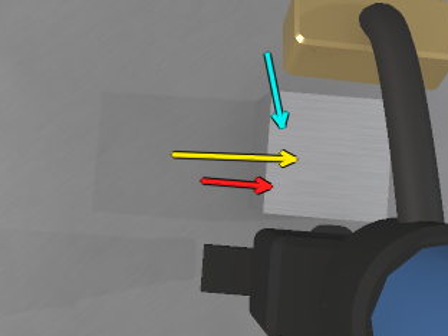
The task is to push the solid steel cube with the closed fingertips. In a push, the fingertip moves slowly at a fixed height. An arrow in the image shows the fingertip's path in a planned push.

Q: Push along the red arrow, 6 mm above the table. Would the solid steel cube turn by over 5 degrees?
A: Yes.
